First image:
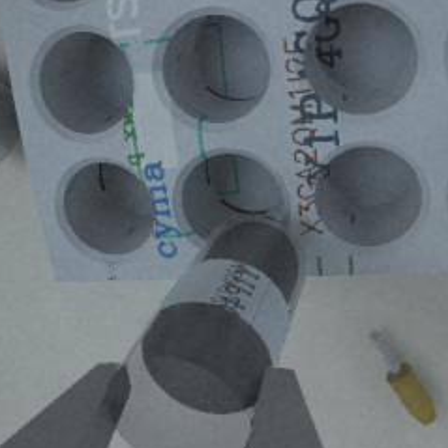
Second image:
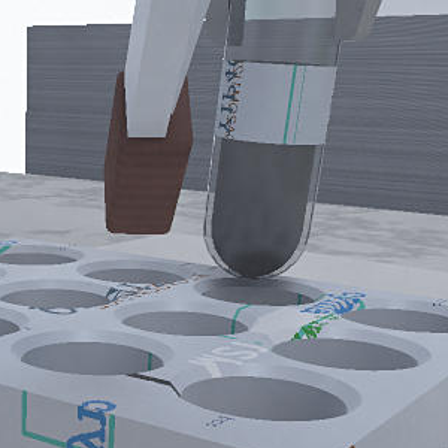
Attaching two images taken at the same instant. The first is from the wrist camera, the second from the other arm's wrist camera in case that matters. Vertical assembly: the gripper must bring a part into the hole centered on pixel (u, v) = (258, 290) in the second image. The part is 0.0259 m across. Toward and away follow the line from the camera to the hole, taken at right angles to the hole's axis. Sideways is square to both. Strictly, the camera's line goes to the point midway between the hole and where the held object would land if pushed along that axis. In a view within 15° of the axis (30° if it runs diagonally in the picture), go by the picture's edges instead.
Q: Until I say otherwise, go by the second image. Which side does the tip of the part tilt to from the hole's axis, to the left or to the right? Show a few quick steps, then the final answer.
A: Tip at (249, 278)
50 mm back along its center line: (278, 71)
If it were straight, that would be at (266, 71)
The difference has a component of 11.9 px to the right
At about 4.39 px/mm, that's 11.9 / 4.39 = 2.7 mm
Its rear end leans asin(2.7 / 50) = 3° that way, so its tip points to the left
Final answer: Left

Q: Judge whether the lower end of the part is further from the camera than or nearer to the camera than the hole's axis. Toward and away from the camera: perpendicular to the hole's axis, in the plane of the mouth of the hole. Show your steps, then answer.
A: The second image: tip at (249, 278), hole at (258, 290)
The first image: tip at (264, 244), hole at (230, 206)
Let g be the gap along the axis, d the offset away from the second image's camera, and s the offset to the right in the second image
s ≈ -2.4 mm
In the second image it looks 3.0 mm out along the axis: 0.98 g + 0.21 d = 3.0
In the first image it looks 12.5 mm across the axis (right is positive): 0.87 d - 0.5 s = 12.5
Solving: g = 0.3 mm, d = 13.0 mm
Final answer: Further

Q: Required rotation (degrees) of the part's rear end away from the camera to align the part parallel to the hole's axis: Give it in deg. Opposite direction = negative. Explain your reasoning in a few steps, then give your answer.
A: If it were straight, the part would be seen about 79° from end-on
It's seen about 77° from end-on
Its rear end leans 79 - 77 = 2° nearer to the camera, so its tip points further from the camera
Final answer: 2

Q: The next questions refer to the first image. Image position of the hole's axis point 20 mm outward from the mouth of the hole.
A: (211, 239)

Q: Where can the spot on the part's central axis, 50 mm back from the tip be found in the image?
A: (208, 355)

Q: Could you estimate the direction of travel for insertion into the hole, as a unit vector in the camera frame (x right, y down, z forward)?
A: [0.06, -0.41, 0.91]

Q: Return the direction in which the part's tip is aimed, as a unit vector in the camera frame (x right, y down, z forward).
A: [0.12, -0.41, 0.90]

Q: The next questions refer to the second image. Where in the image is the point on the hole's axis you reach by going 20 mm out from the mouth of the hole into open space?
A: (265, 206)

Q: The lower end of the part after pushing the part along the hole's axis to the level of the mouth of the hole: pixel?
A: (249, 279)

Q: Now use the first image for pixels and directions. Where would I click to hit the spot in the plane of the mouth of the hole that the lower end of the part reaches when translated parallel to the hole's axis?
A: (264, 244)

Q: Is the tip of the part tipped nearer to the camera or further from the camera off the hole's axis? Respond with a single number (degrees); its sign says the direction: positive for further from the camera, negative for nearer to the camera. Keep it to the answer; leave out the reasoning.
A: -2

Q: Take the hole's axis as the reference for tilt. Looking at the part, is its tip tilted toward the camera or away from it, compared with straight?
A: toward

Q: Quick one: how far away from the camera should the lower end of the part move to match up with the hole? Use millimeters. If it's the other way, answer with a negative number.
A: -5.5
